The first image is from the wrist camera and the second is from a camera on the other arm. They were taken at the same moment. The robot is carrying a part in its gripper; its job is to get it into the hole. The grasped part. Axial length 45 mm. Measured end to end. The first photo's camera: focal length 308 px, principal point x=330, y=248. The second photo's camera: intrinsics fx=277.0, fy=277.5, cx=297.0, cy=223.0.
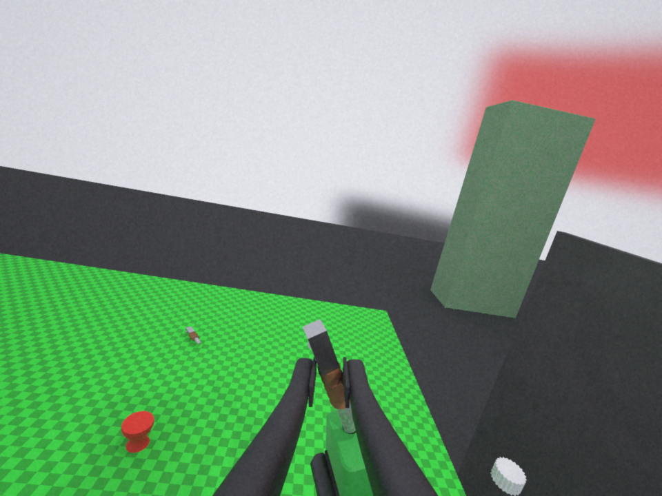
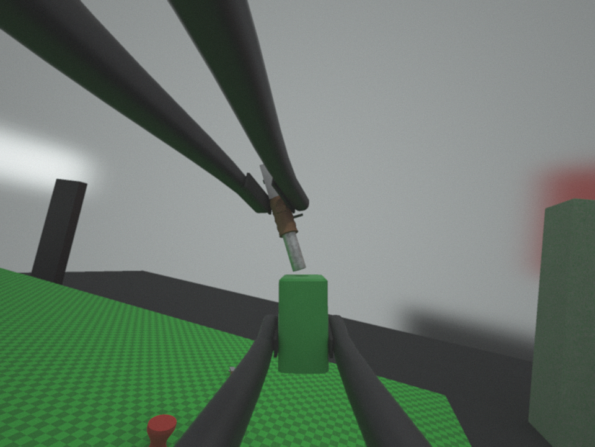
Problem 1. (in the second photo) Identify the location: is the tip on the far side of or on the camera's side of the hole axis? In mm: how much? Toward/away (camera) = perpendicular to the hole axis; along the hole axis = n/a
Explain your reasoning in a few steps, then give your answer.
The second photo: tip at x=299, y=269, hole at x=301, y=275
The first photo: tip at x=351, y=426, hole at x=350, y=426
Let g be the gap along the axis, d the offset away from the second photo's camera, and s the offset to the right in the second photo
s ≈ -0.7 mm
In the second photo it looks 2.3 mm out along the axis: 1.0 g + 0.06 d = 2.3
In the first photo it looks -0.1 mm out along the axis: 0.66 g + 0.69 d + 0.3 s = -0.1
Solving: g = 2.4 mm, d = -2.2 mm
Answer: camera's side, 2.2 mm
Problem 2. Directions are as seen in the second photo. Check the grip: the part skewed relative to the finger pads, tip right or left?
right
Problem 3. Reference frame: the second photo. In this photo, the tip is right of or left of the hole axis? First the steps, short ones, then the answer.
Tip at x=299, y=269, hole at x=301, y=275
Gap along the axis ≈ 2.4 mm
Pushed straight in, it lands at x=299, y=276
Its miss has a component of 1.8 px left
Scale that way ≈ 2.56 px/mm
Offset = 1.8 / 2.56 = 0.7 mm
Answer: left
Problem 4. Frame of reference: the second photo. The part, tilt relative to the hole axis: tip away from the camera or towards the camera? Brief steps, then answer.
If it were straight, the part would be seen about 88° from end-on
It's seen about 94° from end-on
Its rear end leans 94 - 88 = 6° away from the camera, so its tip points towards the camera
Answer: towards
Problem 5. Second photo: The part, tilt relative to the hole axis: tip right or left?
right
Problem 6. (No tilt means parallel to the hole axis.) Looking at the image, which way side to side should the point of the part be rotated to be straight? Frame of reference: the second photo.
Left
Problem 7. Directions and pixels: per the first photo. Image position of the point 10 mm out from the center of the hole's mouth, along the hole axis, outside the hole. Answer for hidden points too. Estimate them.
x=351, y=406
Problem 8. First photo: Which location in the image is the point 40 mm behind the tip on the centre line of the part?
x=318, y=340
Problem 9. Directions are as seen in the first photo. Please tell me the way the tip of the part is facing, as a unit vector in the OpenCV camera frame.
[0.29, 0.91, 0.30]
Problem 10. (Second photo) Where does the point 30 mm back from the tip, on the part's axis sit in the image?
x=278, y=199
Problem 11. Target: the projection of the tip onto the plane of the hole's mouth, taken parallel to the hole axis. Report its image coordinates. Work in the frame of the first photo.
x=350, y=431
